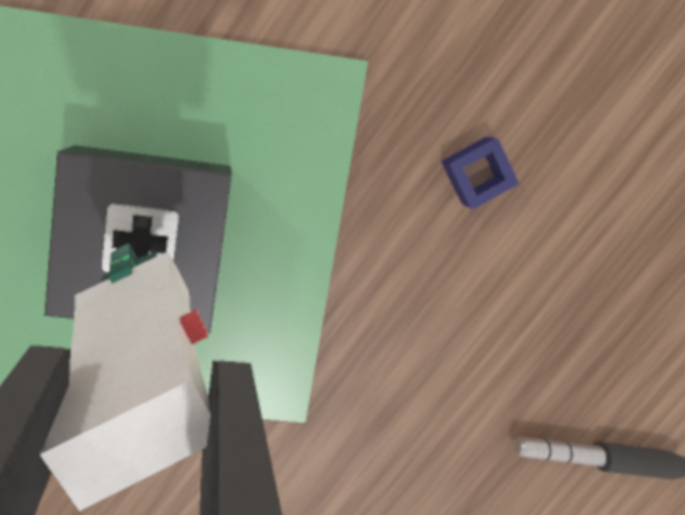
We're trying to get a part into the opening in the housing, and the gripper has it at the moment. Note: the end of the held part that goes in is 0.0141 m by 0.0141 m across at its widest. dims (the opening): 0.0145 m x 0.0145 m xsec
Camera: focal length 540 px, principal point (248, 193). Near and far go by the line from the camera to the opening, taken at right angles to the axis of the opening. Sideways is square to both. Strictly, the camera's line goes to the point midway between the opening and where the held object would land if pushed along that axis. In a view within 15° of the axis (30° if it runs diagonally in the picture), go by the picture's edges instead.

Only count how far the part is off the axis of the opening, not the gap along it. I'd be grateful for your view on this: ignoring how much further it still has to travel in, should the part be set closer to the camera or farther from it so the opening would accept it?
closer

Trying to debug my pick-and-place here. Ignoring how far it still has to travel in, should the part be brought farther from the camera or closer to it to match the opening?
Closer

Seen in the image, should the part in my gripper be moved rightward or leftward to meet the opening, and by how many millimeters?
Leftward, 1.8 mm

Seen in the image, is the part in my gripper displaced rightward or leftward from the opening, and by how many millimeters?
Rightward, 1.8 mm

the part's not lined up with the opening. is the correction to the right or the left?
to the left

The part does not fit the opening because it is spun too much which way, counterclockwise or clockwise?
counterclockwise

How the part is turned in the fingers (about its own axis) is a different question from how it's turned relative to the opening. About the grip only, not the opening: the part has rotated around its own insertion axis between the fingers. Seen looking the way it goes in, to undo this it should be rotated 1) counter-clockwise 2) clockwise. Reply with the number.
2

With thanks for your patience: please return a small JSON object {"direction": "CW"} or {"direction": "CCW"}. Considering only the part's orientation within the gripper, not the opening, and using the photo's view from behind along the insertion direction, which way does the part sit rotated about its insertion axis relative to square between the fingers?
{"direction": "CCW"}

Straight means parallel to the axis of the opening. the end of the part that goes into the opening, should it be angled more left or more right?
right

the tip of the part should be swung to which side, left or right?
right

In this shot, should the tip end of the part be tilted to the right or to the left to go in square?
It should be tilted to the right.
